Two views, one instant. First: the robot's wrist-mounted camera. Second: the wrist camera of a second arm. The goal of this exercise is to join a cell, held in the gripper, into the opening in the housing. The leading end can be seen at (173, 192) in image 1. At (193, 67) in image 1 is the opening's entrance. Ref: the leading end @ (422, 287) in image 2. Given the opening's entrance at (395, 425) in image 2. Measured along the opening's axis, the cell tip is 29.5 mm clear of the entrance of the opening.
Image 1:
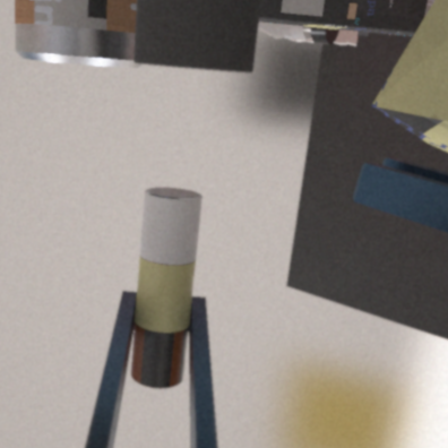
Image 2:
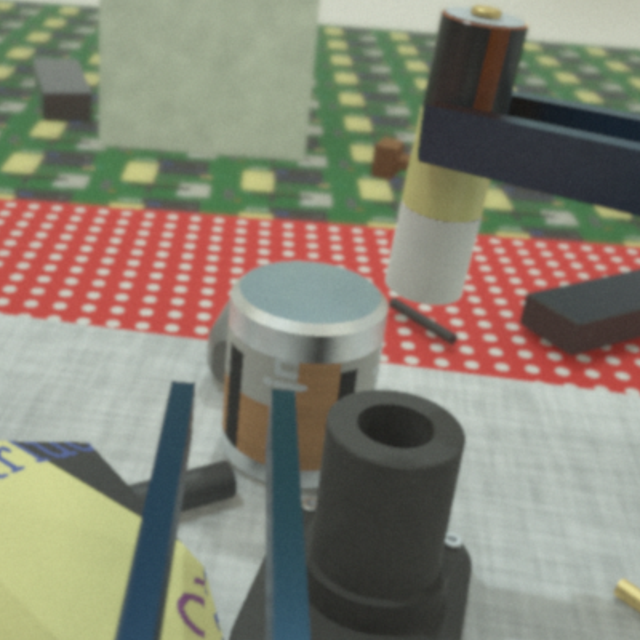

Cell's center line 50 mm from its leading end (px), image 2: (485, 16)
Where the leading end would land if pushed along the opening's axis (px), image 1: (183, 67)
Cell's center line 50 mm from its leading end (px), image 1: (157, 376)
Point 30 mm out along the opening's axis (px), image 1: (182, 194)
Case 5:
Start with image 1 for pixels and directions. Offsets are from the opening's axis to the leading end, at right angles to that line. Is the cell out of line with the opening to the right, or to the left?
left
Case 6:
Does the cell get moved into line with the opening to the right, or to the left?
right
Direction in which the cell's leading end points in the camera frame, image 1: [0.09, -0.96, -0.25]
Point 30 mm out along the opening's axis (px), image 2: (417, 289)
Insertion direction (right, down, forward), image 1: [0.08, -0.95, -0.30]
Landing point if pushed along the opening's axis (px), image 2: (401, 420)
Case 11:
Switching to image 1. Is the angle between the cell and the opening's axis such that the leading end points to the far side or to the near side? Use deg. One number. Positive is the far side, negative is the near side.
3.3
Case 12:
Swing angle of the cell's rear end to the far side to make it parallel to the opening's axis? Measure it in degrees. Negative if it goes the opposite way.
3.3
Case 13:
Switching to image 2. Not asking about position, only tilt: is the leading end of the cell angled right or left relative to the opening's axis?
Left
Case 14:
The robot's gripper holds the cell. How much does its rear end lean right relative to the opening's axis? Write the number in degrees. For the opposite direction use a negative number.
3.2
